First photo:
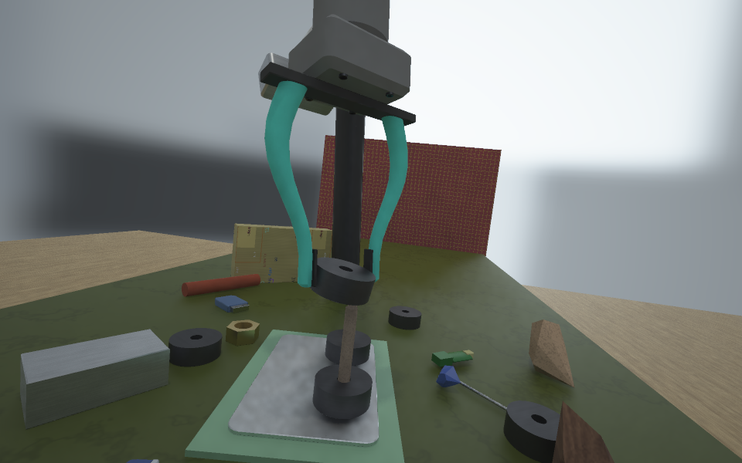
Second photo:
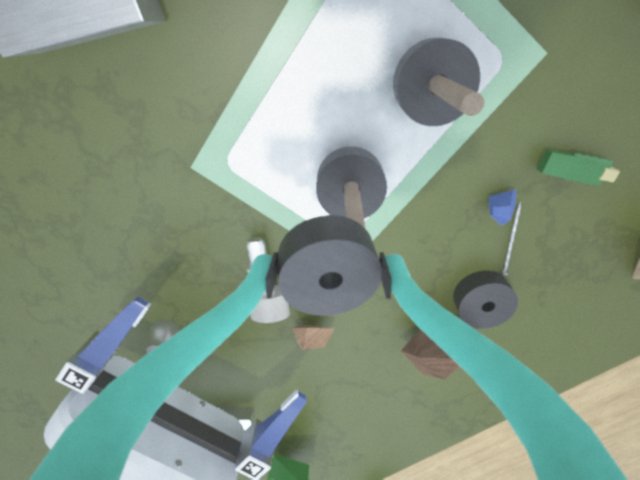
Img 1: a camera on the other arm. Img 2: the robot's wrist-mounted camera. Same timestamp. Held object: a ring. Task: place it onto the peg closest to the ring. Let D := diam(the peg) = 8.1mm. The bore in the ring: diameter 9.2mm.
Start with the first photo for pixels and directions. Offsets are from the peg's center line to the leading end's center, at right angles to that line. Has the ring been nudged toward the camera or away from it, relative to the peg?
Toward it
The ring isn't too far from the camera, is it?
No, it isn't.
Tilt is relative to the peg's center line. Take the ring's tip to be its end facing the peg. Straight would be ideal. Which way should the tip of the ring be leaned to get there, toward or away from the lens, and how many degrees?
Toward the lens, 3°
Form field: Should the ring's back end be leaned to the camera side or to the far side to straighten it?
The back end should be leaned 3° to the far side.
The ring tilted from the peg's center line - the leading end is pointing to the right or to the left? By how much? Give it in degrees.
Left, 11 degrees
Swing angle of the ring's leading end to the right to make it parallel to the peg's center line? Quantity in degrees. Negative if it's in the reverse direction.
+11
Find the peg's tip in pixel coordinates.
(351, 307)
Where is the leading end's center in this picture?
(338, 291)
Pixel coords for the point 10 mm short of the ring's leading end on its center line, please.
(343, 276)
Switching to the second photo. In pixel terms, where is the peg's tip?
(357, 233)
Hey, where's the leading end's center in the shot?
(326, 254)
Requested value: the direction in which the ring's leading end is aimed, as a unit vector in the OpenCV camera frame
[-0.12, -0.62, 0.77]
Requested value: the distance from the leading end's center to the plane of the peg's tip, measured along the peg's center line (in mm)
13 mm
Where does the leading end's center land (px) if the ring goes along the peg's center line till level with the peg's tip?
(326, 238)
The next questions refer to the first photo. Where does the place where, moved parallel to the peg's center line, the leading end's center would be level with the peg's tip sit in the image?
(336, 311)
